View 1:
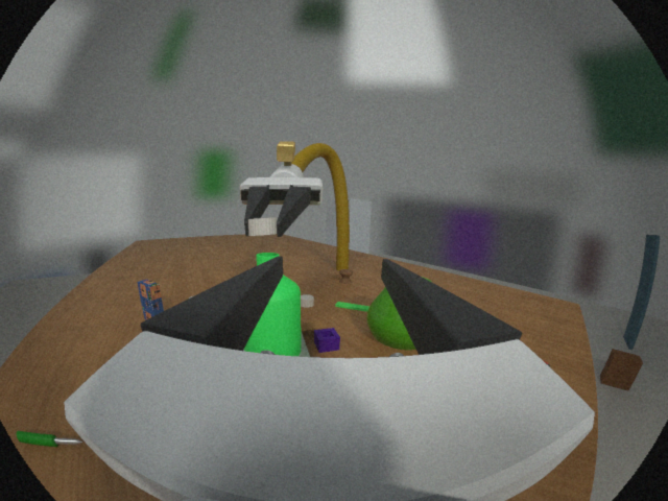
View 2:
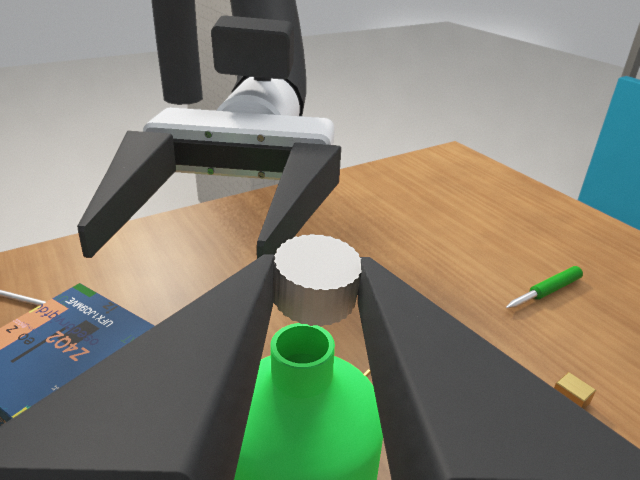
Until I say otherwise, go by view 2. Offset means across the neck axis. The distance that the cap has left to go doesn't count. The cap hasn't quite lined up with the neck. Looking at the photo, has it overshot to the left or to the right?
It has overshot to the right.
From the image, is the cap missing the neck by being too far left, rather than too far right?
No
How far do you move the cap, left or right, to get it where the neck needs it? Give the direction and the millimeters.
3.7 mm left
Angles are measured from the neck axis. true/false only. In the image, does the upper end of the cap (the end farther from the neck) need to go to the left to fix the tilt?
true
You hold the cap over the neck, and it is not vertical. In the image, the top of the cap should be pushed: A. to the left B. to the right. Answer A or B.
A
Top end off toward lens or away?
toward
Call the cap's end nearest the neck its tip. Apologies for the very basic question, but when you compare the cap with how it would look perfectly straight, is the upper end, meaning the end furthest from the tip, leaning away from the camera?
No
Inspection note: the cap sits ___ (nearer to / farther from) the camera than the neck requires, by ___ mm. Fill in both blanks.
Farther from, 2.7 mm
